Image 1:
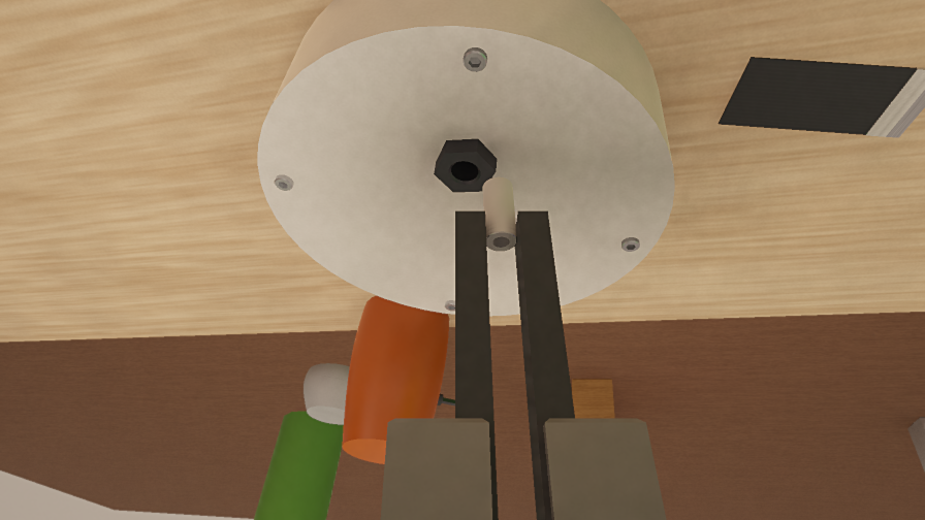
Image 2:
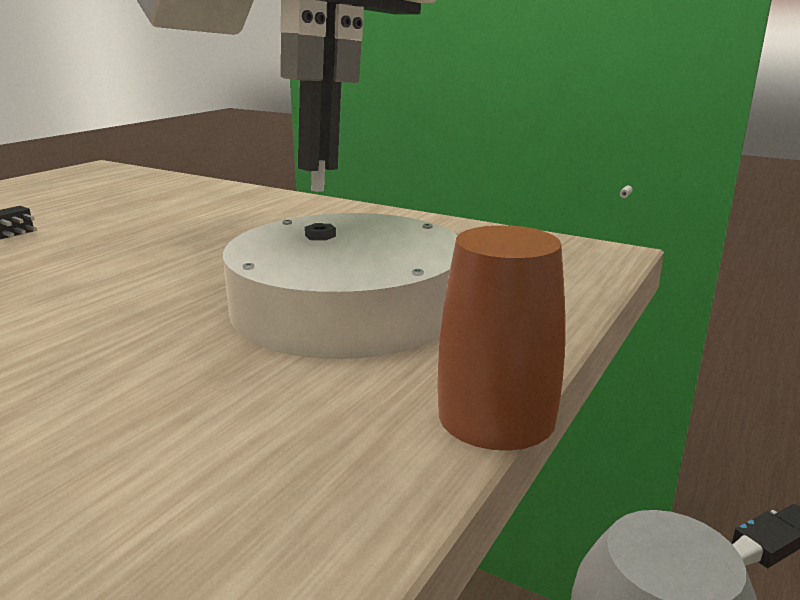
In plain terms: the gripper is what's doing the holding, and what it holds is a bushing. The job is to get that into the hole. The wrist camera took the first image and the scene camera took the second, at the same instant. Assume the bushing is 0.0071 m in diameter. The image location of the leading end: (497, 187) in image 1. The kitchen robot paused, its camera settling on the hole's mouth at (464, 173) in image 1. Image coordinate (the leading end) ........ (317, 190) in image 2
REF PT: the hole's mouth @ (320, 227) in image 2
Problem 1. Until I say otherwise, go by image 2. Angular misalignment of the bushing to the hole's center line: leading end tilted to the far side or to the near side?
Near side
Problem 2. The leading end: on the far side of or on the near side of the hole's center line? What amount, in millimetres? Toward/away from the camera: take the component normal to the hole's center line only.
15.6 mm to the far side
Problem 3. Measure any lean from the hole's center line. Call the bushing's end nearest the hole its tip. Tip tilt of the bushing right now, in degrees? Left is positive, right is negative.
+5°
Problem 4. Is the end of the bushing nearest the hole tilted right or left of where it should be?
left
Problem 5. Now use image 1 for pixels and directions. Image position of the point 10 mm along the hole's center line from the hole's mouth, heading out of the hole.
(461, 199)
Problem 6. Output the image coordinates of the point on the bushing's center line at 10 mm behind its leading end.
(499, 219)
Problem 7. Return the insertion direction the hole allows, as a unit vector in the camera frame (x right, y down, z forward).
[0.10, -0.80, 0.60]
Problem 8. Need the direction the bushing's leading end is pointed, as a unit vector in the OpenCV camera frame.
[0.00, -0.80, 0.60]
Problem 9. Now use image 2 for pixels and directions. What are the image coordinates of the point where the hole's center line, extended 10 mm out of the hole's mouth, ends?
(319, 209)
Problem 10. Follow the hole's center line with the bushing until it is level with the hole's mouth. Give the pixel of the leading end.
(318, 219)
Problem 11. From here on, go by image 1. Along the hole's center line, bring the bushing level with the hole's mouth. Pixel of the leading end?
(501, 140)
